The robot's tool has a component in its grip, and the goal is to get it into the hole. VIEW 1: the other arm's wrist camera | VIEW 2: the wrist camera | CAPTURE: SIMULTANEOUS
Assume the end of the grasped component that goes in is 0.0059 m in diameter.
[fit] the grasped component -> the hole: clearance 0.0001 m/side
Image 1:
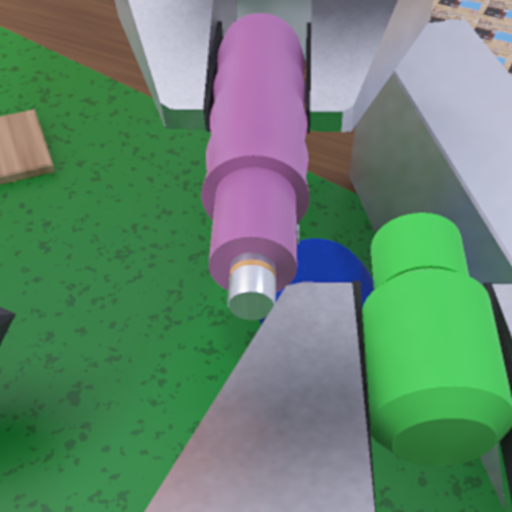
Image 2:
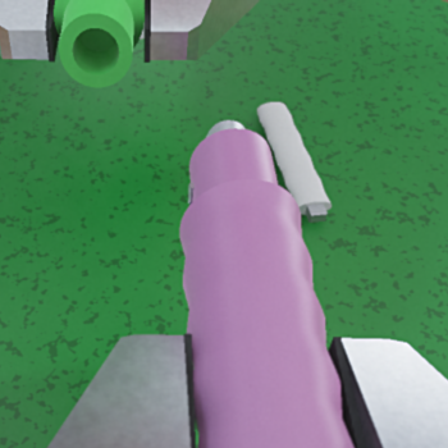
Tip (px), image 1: (251, 306)
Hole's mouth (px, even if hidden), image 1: (415, 246)
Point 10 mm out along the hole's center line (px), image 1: (407, 185)
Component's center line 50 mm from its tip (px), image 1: (260, 79)
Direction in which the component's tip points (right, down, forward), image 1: [0.01, 0.79, -0.61]
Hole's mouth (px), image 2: (95, 52)
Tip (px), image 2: (226, 138)
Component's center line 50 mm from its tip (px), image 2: (269, 431)
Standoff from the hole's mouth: 1.0 mm
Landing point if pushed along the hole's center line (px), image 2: (225, 134)
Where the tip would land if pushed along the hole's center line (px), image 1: (251, 312)
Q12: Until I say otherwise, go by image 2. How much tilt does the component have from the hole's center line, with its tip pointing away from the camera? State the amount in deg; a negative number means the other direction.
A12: 0
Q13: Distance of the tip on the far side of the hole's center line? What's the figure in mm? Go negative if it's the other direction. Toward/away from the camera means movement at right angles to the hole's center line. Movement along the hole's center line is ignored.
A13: 13.0
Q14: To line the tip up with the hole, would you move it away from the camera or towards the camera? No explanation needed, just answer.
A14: Towards
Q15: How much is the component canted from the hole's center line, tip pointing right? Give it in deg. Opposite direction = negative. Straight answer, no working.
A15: -1
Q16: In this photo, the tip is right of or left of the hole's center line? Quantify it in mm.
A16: Right, 17.9 mm
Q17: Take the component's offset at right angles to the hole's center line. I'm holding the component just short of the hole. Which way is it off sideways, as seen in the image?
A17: Right.
